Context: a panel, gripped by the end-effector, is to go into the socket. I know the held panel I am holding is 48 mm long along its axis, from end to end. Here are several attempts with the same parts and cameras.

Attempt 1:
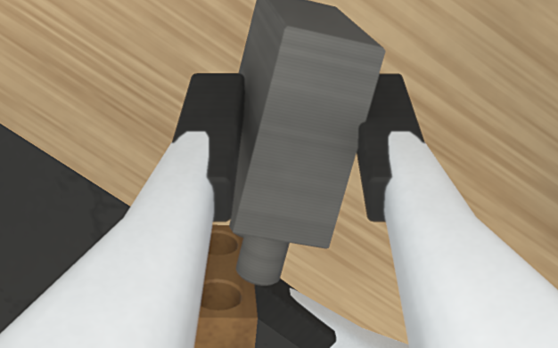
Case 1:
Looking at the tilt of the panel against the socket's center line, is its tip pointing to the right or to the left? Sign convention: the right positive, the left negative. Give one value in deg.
-9

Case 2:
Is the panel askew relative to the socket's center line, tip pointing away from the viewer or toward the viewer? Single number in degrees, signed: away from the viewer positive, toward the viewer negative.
-6

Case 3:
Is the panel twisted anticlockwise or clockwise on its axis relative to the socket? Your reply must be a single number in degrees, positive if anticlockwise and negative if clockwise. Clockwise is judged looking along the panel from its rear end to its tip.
2

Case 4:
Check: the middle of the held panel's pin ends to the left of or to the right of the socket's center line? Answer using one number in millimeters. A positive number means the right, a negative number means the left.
7
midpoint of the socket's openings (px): (217, 266)

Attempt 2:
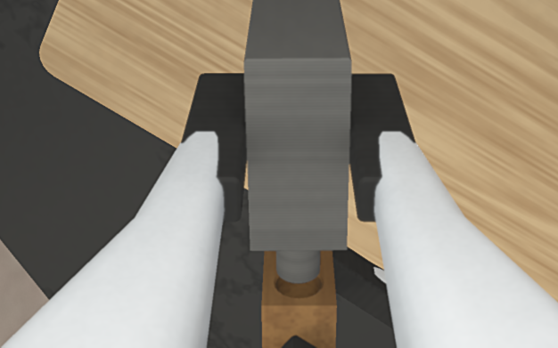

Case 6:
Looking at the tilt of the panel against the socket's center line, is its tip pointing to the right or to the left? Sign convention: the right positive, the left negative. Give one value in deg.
1

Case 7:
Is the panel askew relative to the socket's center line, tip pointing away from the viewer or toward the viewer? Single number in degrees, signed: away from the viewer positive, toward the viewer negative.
0

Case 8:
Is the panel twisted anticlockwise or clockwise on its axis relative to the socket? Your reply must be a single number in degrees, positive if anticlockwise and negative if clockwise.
0

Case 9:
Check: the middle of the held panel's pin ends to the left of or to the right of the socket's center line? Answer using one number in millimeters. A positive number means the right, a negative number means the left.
0
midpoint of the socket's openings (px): (298, 254)

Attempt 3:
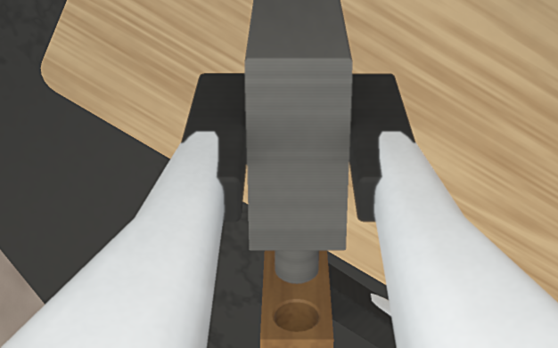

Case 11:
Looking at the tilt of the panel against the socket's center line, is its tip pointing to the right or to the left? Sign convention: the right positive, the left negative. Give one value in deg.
0

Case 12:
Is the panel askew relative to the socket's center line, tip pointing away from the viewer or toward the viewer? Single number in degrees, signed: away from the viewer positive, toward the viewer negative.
0

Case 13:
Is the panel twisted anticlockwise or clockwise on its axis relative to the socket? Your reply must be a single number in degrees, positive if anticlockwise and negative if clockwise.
0

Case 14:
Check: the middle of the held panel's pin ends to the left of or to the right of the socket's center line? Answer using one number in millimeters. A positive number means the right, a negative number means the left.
0
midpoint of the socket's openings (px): (296, 285)

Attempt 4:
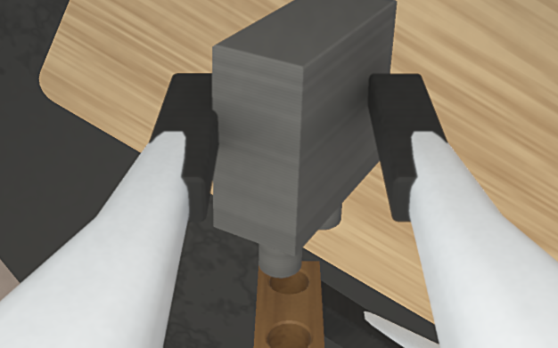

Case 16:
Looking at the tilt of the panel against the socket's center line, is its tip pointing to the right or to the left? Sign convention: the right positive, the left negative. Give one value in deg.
-2

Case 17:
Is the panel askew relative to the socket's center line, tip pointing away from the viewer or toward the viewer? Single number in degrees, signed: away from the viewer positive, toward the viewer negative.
2

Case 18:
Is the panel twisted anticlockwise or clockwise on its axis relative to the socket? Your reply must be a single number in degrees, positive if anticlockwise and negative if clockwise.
-29

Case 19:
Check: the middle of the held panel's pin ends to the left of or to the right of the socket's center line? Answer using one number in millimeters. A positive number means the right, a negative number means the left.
3
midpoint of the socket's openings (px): (289, 307)

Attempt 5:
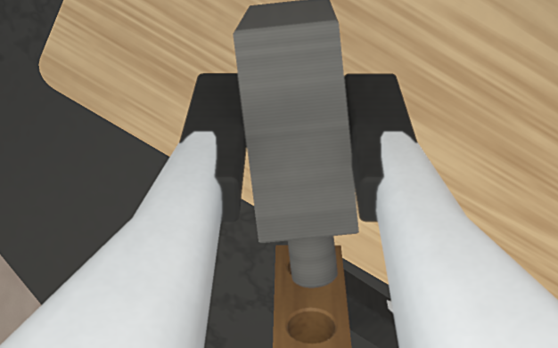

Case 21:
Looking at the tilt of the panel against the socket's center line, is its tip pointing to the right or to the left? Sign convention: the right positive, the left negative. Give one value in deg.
7

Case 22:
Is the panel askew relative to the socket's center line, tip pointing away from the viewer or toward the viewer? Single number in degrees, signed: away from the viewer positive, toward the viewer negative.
-12

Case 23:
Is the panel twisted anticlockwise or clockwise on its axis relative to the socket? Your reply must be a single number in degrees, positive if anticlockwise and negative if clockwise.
0

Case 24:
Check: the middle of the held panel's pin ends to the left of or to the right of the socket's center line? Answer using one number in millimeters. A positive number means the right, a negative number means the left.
1
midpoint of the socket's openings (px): (310, 293)

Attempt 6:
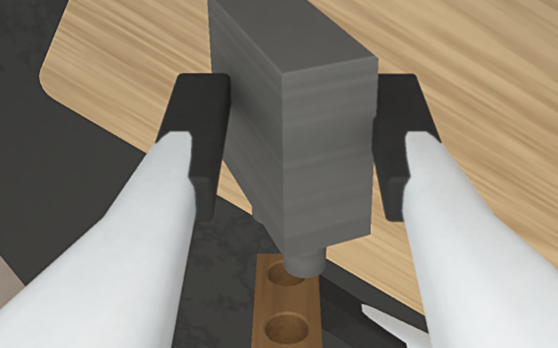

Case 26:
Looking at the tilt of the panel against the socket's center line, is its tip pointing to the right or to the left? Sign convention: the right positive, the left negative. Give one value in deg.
1

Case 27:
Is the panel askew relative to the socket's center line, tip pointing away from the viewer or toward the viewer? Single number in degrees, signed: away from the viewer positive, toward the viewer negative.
3

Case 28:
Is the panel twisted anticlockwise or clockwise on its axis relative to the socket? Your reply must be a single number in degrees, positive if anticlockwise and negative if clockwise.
22

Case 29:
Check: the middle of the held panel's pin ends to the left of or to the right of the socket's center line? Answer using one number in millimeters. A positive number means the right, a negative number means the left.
0
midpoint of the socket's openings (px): (287, 298)

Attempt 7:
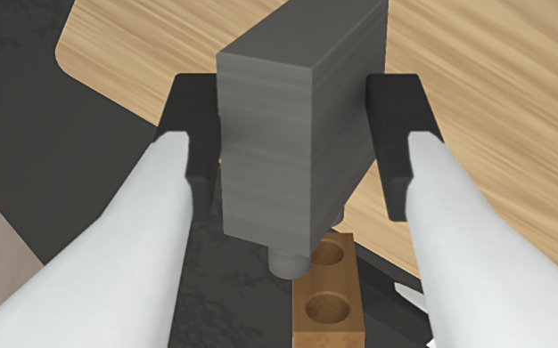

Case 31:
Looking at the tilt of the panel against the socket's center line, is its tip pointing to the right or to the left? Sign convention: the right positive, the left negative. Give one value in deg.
0

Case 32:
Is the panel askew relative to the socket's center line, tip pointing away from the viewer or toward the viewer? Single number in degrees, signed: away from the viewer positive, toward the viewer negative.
0

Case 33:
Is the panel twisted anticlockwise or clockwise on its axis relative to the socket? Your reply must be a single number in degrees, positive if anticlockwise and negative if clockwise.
-24

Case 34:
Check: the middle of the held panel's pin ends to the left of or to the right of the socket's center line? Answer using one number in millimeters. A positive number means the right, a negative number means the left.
-4
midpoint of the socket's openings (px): (325, 278)

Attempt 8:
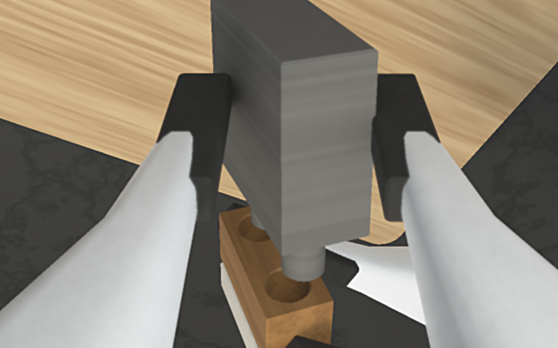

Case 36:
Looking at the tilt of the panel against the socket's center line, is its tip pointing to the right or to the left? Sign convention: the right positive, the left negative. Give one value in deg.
1

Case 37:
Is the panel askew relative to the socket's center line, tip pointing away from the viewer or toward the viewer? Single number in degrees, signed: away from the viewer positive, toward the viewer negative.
-8

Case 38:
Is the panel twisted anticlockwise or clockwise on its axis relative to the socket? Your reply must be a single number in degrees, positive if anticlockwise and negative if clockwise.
1

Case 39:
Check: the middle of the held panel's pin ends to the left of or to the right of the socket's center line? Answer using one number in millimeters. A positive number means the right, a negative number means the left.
3
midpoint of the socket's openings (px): (272, 254)
